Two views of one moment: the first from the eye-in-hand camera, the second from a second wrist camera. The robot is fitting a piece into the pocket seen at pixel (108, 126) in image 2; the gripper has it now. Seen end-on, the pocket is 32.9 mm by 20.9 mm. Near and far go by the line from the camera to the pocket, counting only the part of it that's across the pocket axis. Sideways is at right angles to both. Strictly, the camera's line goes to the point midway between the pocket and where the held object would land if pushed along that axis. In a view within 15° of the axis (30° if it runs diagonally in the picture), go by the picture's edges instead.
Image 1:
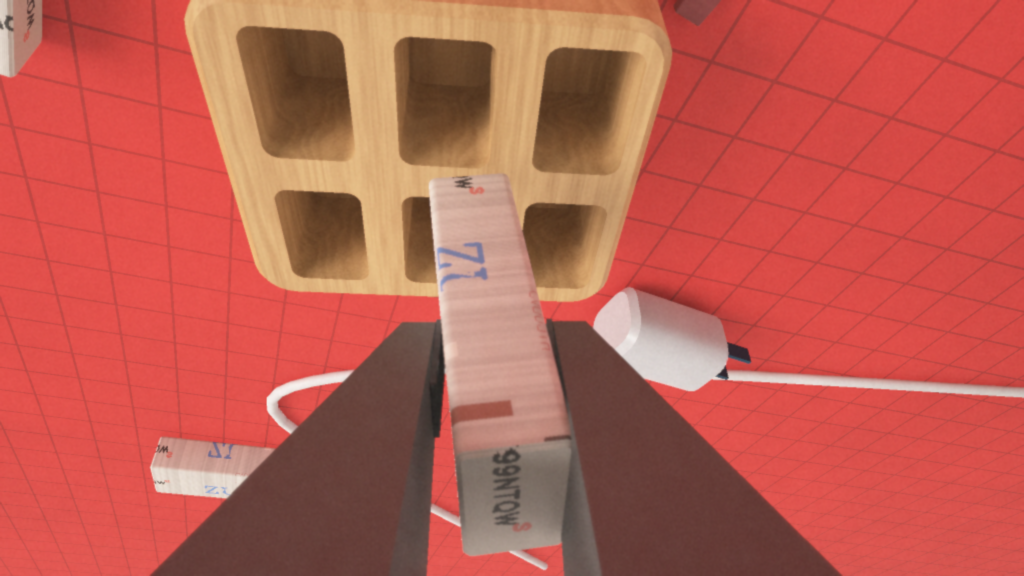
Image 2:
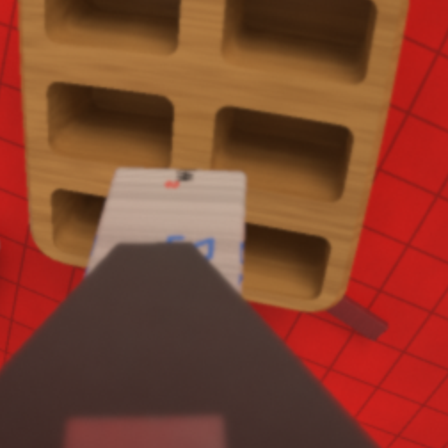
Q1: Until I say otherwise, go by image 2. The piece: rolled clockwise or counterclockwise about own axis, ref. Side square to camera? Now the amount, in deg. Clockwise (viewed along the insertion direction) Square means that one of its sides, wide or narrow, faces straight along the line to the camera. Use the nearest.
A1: 8.7 deg counterclockwise
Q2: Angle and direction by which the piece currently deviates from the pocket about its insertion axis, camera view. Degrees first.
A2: 3.9° counterclockwise
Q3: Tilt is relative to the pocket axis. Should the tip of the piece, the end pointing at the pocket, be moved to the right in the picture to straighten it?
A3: Yes
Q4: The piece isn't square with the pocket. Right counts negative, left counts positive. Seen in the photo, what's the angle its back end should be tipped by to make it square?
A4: 10.7°
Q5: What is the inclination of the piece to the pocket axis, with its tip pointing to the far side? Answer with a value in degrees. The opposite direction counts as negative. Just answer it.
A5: -1.6
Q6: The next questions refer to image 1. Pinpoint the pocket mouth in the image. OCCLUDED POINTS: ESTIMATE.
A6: (443, 243)
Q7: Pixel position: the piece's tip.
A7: (470, 228)
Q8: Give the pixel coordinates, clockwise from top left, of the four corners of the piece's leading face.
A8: (432, 179), (504, 174), (505, 272), (440, 277)
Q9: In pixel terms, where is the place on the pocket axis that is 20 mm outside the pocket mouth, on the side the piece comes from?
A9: (439, 303)
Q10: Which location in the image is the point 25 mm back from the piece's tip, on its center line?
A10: (483, 305)
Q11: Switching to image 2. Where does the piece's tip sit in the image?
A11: (181, 198)
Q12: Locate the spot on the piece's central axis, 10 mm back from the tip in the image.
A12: (176, 226)
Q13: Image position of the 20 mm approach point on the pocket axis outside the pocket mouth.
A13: (79, 162)
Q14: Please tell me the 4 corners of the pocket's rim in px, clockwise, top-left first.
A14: (46, 79), (175, 97), (170, 174), (48, 154)
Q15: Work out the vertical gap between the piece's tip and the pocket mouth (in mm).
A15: 16.6
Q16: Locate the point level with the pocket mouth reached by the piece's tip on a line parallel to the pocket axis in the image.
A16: (197, 165)
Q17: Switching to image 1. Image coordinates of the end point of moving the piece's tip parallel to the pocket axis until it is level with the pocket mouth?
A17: (472, 178)
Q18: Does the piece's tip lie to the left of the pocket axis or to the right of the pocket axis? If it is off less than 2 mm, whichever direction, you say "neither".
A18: Right
